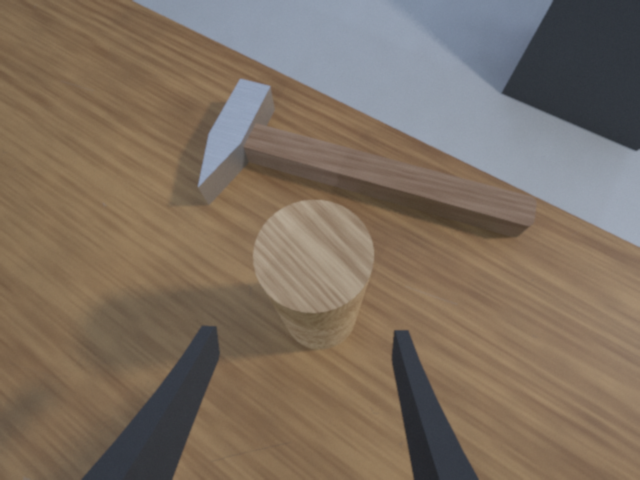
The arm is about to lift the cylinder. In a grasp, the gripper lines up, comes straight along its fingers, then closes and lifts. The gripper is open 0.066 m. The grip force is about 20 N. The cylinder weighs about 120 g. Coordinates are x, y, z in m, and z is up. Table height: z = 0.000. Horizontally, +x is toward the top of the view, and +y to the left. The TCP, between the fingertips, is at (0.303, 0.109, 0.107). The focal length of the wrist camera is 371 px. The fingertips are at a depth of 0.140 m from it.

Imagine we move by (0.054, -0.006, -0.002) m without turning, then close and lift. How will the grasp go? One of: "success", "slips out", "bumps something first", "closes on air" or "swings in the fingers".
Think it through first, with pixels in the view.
Open fingertips: (246, 216) and (396, 217)
Their height above the table: 0.104 m
Way in: clear.
The fingers overlap it by 0.018 m from their tips.
Width at the pads: 0.047 m
Once gripped, the pads press on it head-on.
Weight: about 120 g
Center of mass: (317, 290)
The pads can hold that.
Answer: success
